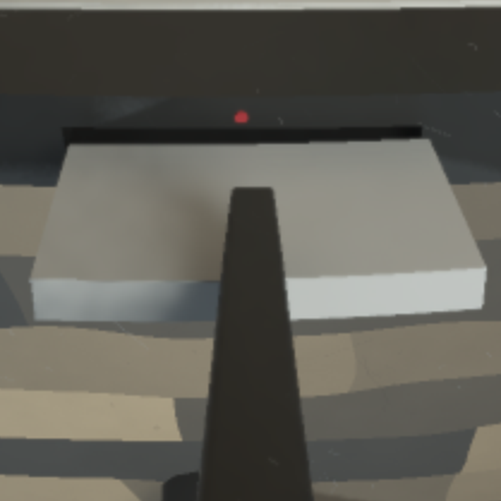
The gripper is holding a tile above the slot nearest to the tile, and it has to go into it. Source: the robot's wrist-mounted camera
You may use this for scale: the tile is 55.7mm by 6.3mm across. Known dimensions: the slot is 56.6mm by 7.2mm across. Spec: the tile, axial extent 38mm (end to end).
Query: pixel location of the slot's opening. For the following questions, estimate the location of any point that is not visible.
(241, 144)
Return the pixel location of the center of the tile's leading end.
(250, 161)
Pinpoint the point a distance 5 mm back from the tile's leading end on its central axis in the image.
(251, 176)
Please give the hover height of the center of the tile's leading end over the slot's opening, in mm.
3.7
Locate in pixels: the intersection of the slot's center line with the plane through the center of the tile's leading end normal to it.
(241, 161)
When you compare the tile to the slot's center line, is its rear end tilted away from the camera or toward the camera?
Toward
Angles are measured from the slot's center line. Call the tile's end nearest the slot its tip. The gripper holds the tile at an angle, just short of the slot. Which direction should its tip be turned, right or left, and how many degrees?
Right, 2 degrees
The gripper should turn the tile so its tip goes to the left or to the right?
So the tip goes to the right.
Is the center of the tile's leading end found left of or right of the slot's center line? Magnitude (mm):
1.3 mm right
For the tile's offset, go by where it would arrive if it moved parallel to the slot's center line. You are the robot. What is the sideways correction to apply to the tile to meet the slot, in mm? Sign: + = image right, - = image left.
-1.3 mm
